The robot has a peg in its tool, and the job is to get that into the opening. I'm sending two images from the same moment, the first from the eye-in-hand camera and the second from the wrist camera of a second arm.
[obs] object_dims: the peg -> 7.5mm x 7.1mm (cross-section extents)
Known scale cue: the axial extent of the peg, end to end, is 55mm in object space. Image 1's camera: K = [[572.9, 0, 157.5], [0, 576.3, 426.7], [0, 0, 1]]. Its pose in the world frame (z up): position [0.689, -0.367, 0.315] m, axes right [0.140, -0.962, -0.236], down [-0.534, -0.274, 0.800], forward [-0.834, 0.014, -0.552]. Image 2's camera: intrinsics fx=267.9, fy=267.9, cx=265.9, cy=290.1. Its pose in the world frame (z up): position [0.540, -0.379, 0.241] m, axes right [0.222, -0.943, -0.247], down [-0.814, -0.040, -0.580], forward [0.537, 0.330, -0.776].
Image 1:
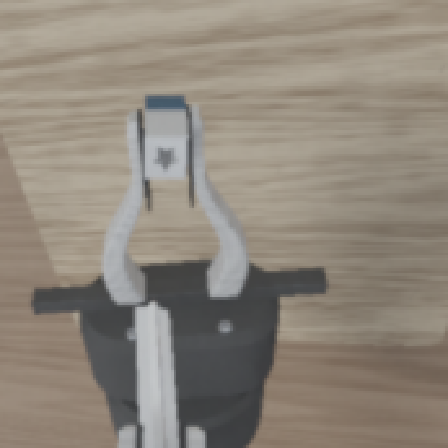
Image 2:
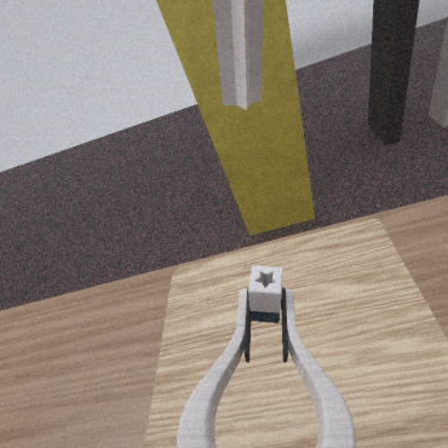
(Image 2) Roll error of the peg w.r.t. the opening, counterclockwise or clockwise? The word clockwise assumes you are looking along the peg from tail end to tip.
counterclockwise
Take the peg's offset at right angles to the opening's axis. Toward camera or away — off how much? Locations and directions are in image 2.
1.1 mm toward the camera.
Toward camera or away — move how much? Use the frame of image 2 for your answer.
1.1 mm away from the camera.
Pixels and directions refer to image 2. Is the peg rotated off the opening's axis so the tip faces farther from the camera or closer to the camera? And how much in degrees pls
2 deg farther
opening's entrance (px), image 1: (166, 159)
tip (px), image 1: (151, 313)
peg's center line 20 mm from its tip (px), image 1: (155, 385)
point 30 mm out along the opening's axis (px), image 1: (168, 228)
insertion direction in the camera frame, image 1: [-0.01, -0.83, 0.55]
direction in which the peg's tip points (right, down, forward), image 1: [-0.05, -0.85, 0.52]
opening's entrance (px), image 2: (266, 278)
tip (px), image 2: (240, 100)
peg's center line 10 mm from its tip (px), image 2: (237, 26)
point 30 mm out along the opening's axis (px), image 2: (266, 212)
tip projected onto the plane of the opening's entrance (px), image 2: (253, 281)
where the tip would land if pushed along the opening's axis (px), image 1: (149, 164)
